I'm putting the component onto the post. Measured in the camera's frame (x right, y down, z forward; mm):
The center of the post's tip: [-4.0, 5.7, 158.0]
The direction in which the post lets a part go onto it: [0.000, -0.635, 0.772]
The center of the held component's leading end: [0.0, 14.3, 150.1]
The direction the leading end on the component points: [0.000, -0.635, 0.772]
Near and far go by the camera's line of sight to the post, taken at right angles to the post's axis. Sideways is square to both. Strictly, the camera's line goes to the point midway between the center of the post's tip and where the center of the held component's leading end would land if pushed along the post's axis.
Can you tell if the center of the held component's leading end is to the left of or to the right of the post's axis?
right

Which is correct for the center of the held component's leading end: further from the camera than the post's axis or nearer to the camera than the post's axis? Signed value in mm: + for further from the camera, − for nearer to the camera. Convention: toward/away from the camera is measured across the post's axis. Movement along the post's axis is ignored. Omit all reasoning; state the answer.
2

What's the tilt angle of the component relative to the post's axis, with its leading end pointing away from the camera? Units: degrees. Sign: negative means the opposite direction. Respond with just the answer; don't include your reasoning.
0
